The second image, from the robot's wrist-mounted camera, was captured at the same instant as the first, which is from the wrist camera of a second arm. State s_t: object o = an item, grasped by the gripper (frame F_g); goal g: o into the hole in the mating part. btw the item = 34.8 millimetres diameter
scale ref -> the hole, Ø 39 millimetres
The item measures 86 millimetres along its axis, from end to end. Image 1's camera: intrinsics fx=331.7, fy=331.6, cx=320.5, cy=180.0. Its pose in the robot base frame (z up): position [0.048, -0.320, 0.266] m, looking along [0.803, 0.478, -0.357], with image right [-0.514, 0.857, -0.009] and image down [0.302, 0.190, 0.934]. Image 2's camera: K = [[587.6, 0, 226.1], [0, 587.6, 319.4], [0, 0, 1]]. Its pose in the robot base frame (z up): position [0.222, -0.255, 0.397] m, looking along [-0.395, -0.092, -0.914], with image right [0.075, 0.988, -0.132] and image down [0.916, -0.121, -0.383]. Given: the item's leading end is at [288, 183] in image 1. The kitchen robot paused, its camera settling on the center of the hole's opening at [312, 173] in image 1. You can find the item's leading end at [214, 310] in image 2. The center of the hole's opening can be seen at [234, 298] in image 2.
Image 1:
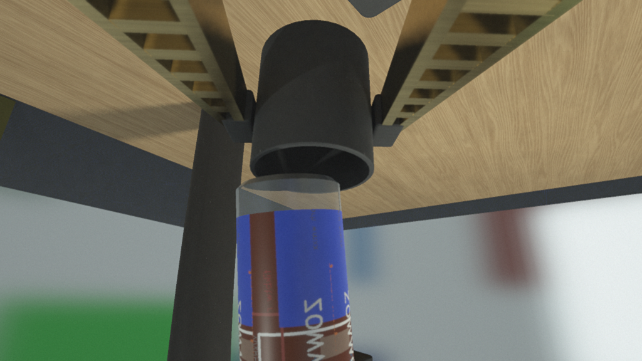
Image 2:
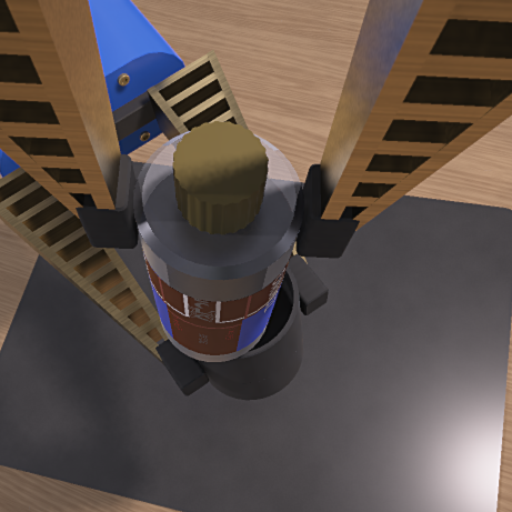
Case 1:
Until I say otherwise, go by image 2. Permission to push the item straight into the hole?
No. Tilt the item's rear end 8 deg to the left and 9 deg away from the viewer, pivoting on its leading end. Shift the item 7 mm to the right and 4 mm away from the viewer. Then guide it straight in.

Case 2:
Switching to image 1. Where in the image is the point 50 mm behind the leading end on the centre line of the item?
[296, 339]

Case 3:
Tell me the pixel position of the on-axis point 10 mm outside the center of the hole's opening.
[311, 200]

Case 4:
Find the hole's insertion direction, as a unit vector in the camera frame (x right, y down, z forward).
[0.01, -0.93, 0.38]

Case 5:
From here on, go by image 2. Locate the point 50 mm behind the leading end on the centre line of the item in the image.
[217, 245]

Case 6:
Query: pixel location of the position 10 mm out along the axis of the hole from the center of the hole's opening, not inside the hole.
[229, 284]

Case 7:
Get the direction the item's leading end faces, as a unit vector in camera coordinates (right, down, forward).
[-0.03, 0.30, 0.95]

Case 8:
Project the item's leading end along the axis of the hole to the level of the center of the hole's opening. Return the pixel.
[216, 315]

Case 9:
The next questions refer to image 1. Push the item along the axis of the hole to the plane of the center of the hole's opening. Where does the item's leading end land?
[288, 174]

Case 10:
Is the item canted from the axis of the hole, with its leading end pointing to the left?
yes

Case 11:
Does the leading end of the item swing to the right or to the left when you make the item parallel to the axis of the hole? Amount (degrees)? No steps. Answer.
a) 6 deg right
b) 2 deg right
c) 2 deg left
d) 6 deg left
a

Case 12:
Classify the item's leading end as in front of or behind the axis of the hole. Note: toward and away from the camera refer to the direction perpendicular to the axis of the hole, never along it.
behind
